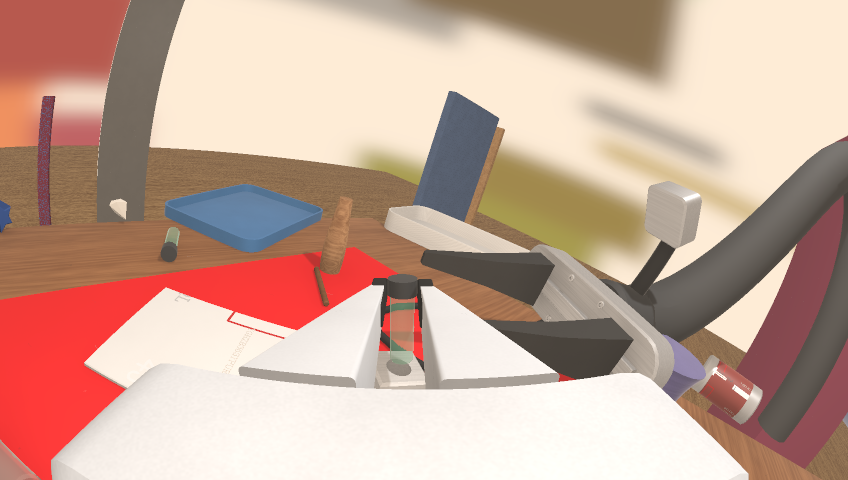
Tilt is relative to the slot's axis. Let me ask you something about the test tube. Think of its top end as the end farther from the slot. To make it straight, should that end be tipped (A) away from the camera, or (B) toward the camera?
B
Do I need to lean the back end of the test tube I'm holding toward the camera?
Yes.
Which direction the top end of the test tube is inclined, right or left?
It is inclined to the left.
